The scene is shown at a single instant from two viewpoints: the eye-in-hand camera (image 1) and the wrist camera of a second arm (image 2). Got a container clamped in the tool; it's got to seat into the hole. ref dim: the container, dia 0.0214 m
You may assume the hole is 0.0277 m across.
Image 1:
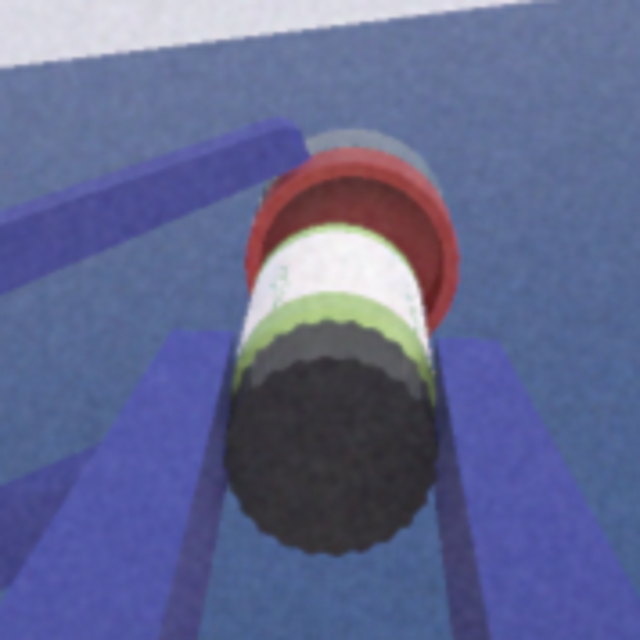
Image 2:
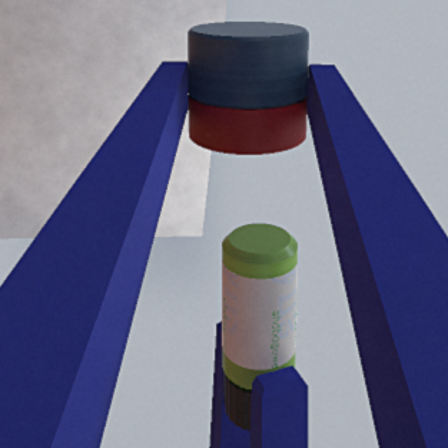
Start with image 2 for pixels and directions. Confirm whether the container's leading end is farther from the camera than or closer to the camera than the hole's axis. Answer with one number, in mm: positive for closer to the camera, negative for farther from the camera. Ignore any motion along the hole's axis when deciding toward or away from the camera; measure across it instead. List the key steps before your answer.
Image 2: leading end at (259, 237), hole at (247, 135)
Image 1: leading end at (336, 302), hole at (352, 267)
Let g be the gap along the axis, d the offset away from image 2's camera, and s the offset to the right in image 2
s ≈ 3.7 mm
In image 2 it looks 28.3 mm out along the axis: 0.95 g - 0.31 d = 28.3
In image 1 it looks -2.1 mm across the axis (right is positive): 0.93 d - 0.37 s = -2.1
Solving: g = 29.5 mm, d = -0.8 mm
So: 0.8

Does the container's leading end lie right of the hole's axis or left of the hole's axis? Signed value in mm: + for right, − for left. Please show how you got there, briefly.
Leading end at (259, 237), hole at (247, 135)
Gap along the axis ≈ 29.5 mm
Pushed straight in, it lands at (261, 136)
Its miss has a component of 13.6 px right
Scale that way ≈ 3.66 px/mm
Offset = 13.6 / 3.66 = 3.7 mm
So: 3.7
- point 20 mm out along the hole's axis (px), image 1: (352, 305)
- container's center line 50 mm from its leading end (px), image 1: (331, 444)
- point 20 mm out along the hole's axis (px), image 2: (246, 204)
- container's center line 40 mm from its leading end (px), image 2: (258, 364)
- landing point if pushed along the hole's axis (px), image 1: (338, 246)
